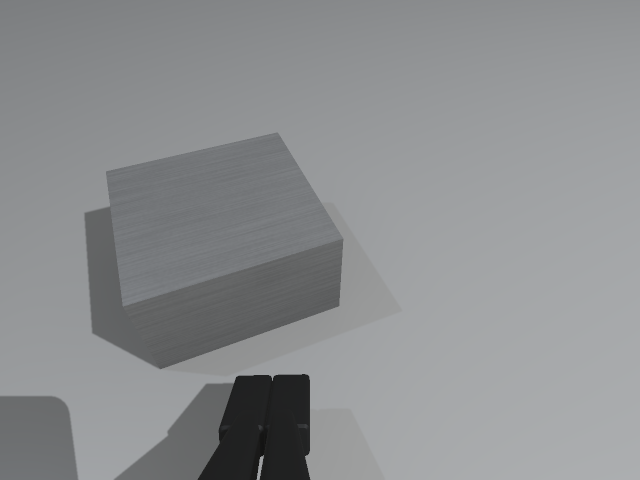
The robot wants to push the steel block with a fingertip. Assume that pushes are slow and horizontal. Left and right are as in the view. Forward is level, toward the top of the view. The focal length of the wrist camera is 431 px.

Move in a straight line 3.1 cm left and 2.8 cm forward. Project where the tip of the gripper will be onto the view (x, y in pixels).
(171, 293)

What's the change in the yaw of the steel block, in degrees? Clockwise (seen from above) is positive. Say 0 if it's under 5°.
24

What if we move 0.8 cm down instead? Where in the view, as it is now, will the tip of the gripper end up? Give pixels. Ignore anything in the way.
(277, 400)
